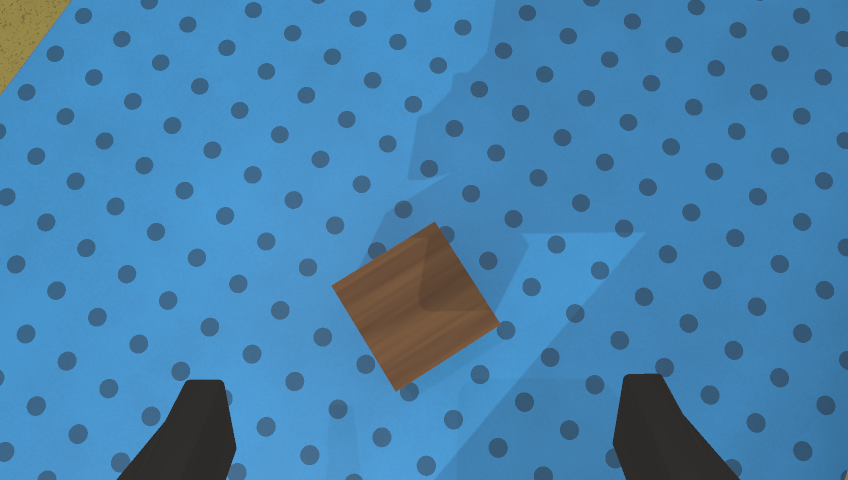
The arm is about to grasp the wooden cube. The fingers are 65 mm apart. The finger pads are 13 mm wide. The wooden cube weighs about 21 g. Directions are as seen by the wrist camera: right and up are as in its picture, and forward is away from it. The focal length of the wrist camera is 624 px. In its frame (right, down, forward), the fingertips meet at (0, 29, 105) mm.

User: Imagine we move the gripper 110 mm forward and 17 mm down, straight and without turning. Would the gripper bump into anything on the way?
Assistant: Yes.

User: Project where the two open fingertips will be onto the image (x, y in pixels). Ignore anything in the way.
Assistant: (329, 373) and (518, 371)

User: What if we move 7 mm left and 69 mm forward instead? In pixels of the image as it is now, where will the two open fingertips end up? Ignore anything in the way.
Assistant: (283, 345) and (516, 342)

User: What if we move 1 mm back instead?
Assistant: (229, 416) and (619, 411)
